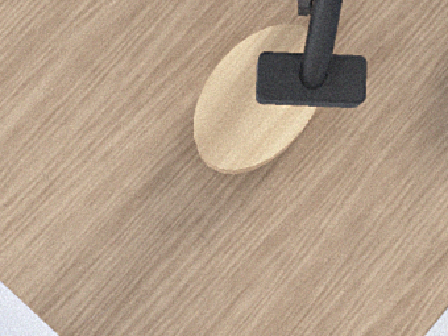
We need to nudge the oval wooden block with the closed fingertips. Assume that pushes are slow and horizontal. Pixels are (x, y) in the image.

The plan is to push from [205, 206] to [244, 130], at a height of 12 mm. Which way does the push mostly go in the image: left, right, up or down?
up

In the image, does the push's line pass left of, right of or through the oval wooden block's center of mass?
Through it

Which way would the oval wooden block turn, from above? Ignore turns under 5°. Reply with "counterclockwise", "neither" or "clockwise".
neither
